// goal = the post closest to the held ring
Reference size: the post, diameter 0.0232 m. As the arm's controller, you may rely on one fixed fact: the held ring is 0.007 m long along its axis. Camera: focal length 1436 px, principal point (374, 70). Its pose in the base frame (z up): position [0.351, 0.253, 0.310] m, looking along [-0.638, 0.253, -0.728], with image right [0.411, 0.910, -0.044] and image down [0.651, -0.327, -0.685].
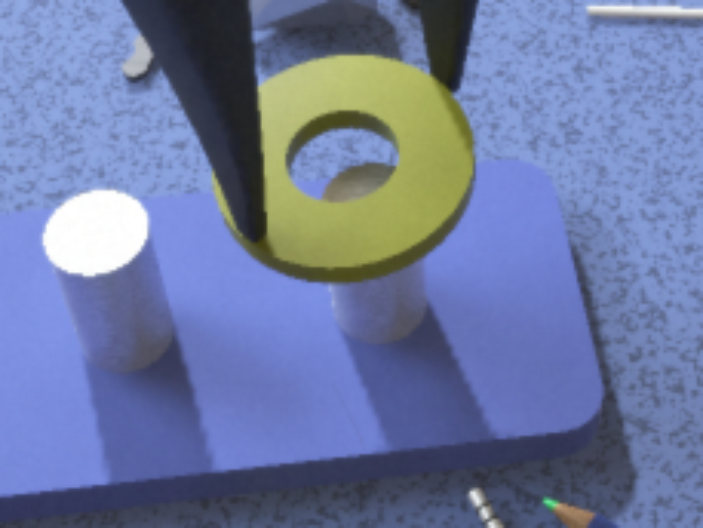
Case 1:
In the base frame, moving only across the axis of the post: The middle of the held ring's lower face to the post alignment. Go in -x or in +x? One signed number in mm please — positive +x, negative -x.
5.4
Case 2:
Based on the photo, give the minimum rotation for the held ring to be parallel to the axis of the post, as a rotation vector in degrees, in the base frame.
[-4, -1, 0]
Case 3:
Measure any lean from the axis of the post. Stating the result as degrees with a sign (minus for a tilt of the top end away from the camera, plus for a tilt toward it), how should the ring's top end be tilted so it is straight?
-3°
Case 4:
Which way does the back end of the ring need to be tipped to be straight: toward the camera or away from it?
The back end needs to be tipped away from the camera.
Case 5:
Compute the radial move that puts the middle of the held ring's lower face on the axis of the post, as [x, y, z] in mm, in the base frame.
[5.4, 3.7, 0.0]
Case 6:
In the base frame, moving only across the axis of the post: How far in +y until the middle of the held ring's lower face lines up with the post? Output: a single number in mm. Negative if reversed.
3.7
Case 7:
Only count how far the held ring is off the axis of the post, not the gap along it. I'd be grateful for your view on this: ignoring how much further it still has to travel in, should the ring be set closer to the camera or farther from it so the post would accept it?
closer
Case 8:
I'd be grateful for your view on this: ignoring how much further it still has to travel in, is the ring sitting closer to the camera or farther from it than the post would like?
farther
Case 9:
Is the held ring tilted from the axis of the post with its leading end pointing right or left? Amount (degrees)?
Right, 4°
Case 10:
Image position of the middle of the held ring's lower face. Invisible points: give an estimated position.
(345, 172)
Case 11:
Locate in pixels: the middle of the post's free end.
(371, 201)
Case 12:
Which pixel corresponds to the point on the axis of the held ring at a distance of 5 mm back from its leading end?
(343, 159)
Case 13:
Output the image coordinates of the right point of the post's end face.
(422, 197)
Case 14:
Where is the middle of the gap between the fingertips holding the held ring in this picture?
(353, 158)
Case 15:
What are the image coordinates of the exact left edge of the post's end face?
(321, 206)
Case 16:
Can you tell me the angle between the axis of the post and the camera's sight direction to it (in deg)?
38°
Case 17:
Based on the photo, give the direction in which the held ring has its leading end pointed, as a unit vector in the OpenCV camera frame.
[0.10, 0.65, 0.76]
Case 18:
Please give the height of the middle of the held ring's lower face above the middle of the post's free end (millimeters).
6.5 mm
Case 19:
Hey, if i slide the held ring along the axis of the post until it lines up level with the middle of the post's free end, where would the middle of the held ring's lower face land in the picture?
(347, 190)
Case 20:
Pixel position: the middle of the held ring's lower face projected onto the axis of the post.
(370, 184)
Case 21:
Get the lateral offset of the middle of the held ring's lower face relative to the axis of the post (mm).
6.6 mm
